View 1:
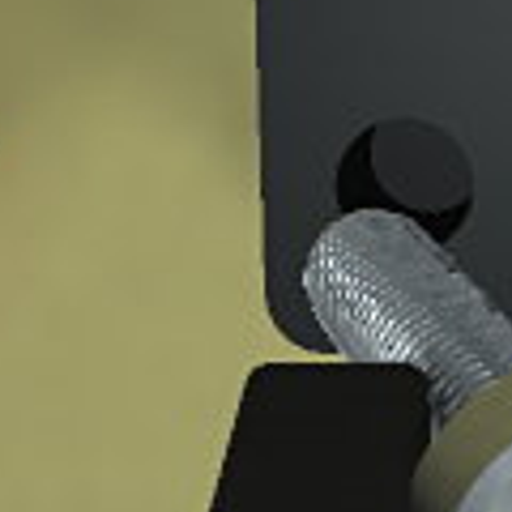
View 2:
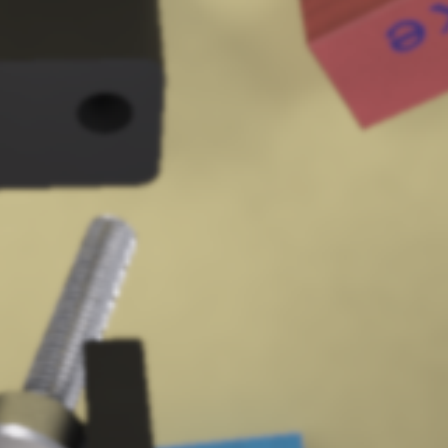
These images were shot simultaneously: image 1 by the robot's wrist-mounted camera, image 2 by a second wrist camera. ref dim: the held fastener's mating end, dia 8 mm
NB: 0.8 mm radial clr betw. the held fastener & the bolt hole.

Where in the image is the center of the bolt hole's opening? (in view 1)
(404, 186)
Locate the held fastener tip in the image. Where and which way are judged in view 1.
(369, 271)
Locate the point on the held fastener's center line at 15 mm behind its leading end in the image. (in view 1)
(435, 352)
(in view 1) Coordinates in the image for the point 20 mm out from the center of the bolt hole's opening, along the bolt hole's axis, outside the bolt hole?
(379, 220)
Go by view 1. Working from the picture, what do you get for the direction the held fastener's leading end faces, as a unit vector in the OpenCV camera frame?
[-0.32, -0.24, 0.91]
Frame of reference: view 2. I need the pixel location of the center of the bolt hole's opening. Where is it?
(104, 113)
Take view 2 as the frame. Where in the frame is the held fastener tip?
(112, 233)
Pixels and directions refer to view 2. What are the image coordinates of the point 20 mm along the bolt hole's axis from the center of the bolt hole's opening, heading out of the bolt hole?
(110, 211)
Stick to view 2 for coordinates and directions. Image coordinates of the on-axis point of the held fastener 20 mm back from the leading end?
(75, 328)
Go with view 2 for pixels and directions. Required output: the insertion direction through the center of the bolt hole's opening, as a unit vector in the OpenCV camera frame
[-0.06, -0.92, 0.40]
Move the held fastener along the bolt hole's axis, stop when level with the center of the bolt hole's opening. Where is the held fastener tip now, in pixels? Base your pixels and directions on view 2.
(105, 103)
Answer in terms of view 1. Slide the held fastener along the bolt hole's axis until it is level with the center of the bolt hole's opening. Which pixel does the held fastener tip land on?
(403, 219)
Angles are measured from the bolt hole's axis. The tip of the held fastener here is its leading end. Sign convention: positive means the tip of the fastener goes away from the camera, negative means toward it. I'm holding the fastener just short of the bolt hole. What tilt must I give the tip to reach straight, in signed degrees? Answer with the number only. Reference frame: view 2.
-10
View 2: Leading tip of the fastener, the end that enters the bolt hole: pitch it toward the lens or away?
Toward the lens
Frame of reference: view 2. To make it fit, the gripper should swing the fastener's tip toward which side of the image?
Left
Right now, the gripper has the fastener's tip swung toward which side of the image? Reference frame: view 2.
Right
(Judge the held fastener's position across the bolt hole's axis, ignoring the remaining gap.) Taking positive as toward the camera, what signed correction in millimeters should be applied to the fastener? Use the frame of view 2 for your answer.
-2.3 mm
